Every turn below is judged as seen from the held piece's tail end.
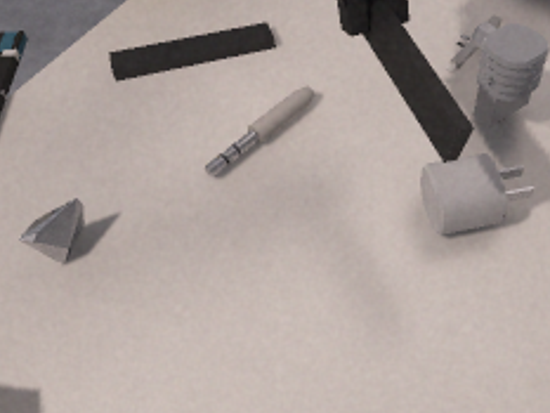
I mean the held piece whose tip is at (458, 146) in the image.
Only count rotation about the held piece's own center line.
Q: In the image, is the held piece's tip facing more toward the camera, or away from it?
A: Toward
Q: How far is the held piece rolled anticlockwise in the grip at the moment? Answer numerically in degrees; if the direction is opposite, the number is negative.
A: 11
